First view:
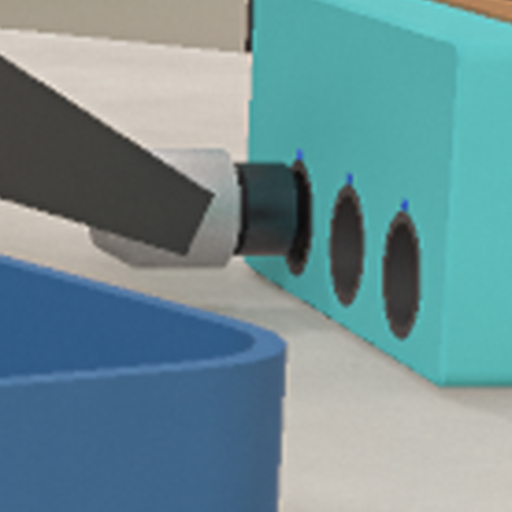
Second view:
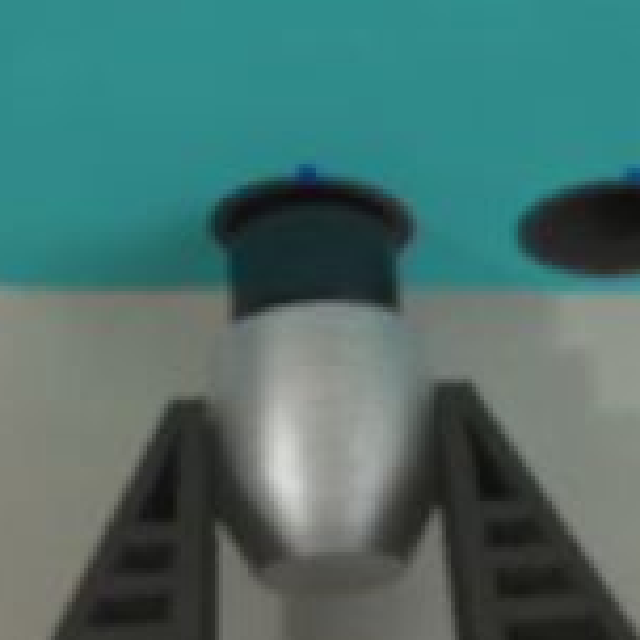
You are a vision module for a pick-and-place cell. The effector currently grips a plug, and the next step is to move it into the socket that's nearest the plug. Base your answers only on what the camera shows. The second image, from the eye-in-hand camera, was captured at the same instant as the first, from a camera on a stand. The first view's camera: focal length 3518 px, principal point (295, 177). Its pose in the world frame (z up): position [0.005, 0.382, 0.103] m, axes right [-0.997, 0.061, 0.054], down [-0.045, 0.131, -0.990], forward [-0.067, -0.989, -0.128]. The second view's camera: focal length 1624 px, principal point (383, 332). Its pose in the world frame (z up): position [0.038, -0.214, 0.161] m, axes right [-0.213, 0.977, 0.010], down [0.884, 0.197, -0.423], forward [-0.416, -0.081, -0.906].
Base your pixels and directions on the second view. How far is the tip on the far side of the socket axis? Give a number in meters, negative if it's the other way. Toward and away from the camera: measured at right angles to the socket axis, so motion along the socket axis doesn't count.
-0.0016
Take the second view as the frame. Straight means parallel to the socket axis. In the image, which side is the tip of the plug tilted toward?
Left
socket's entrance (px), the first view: (297, 218)
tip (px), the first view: (294, 208)
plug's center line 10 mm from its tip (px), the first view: (241, 208)
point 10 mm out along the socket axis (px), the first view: (242, 217)
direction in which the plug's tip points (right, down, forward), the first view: [0.94, 0.01, 0.35]
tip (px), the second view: (310, 225)
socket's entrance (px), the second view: (311, 228)
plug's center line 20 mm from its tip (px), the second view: (321, 409)
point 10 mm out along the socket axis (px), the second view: (309, 316)
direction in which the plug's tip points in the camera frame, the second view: [-0.07, -0.90, 0.42]
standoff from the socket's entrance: 0.0006 m
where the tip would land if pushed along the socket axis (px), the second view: (310, 220)
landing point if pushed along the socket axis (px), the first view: (297, 208)
